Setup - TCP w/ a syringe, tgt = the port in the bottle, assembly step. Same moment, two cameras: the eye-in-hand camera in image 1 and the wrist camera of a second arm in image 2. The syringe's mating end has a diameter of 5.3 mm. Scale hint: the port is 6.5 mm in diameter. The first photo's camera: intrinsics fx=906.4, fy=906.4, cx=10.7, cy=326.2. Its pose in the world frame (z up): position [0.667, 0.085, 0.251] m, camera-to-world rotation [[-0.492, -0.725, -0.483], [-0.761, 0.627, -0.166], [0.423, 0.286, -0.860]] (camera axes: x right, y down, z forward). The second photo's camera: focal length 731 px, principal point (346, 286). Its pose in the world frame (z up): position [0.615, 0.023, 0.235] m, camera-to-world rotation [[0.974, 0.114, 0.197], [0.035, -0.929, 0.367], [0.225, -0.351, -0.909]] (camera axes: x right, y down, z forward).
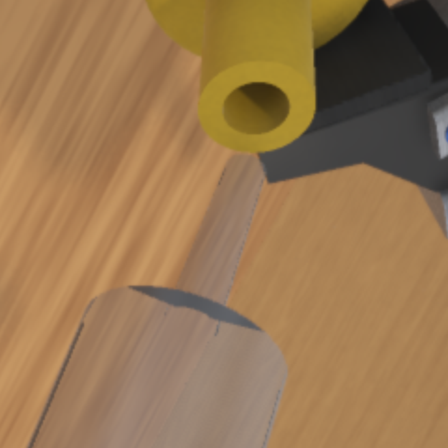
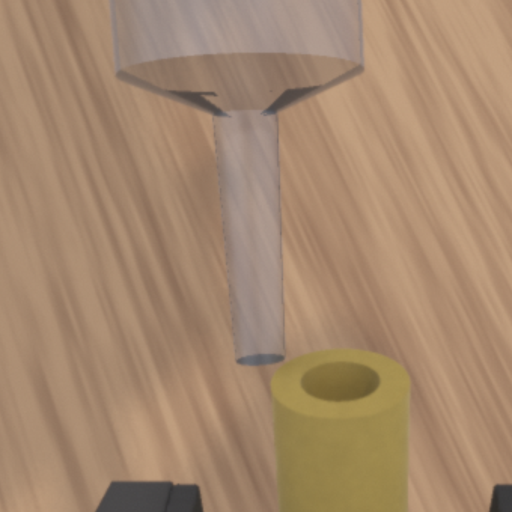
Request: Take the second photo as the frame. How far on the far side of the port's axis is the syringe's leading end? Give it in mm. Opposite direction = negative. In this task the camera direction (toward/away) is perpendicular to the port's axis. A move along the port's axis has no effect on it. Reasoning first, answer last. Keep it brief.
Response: The second photo: leading end at (260, 359), port at (340, 380)
The first photo: leading end at (246, 168), port at (255, 109)
Let g be the gap along the axis, d the offset away from the second photo's camera, and s the offset to the right in the second photo
s ≈ -6.5 mm
In the second photo it looks 1.9 mm out along the axis: 0.87 g + 0.5 d + 0.03 s = 1.9
In the first photo it looks -0.9 mm across the axis (right is positive): -0.95 d - 0.31 s = -0.9
Solving: g = 0.6 mm, d = 3.1 mm
Answer: 3.1
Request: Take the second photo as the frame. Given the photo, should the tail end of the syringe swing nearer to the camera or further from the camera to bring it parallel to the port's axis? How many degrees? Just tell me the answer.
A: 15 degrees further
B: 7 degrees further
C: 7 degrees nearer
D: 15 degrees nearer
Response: D
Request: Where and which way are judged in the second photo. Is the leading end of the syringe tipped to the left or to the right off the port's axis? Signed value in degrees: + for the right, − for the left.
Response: 1
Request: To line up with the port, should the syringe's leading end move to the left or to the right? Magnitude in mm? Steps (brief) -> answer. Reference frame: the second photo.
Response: Leading end at (260, 359), port at (340, 380)
Gap along the axis ≈ 0.7 mm
Pushed straight in, it lands at (261, 366)
Its miss has a component of 78.5 px to the left
Scale that way ≈ 12.07 px/mm
Offset = 78.5 / 12.07 = 6.5 mm
Answer: 6.5 mm right
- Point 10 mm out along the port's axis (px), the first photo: (255, 177)
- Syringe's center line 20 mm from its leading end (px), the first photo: (191, 321)
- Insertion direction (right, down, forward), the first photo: [0.17, -0.78, 0.60]
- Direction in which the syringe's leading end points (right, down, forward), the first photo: [0.38, -0.81, 0.45]
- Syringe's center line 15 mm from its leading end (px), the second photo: (249, 180)
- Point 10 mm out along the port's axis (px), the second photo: (337, 265)
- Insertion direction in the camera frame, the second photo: [0.02, 0.92, 0.38]
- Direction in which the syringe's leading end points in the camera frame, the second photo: [0.05, 0.99, 0.13]
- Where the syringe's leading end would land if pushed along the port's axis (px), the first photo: (246, 163)
